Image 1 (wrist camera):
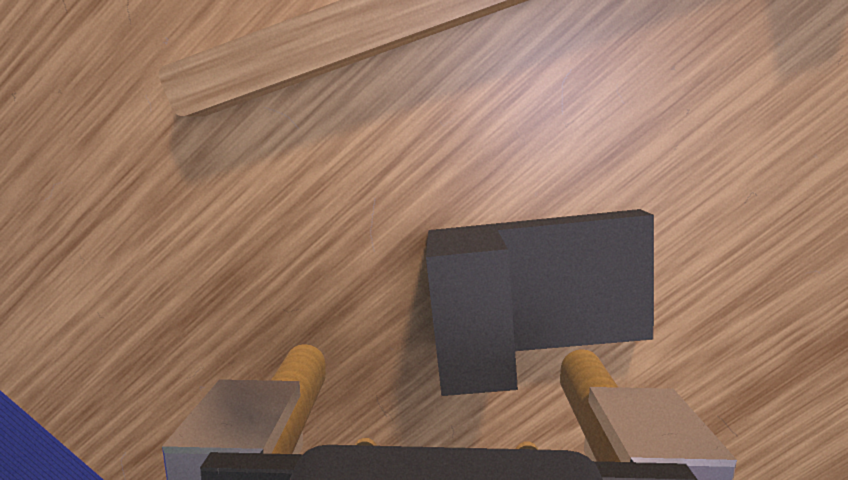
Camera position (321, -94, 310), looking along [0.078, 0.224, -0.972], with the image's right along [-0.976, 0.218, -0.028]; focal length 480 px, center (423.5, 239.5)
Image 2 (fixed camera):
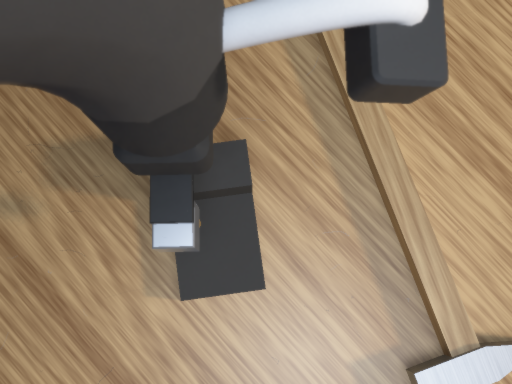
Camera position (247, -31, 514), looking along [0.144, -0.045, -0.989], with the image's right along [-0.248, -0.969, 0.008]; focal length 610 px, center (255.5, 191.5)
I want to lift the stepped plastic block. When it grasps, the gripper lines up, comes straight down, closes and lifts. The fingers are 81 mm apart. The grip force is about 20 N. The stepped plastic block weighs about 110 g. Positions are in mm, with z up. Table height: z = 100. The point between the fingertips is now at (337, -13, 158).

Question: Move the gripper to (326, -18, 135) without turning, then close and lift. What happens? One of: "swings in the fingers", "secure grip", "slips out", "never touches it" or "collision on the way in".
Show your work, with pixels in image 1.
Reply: Open fingertips: (363, 319) and (570, 323)
Their height above the table: 35 mm
Way in: clear.
The fingers overlap it by 10 mm from their tips.
Width at the pads: 29 mm
Once gripped, the pads press on it about 5° from head-on.
Weight: about 110 g
Center of mass: (512, 294), 19 mm horizontally from the middle of where it's gripped
The pads can hold that.
Answer: secure grip
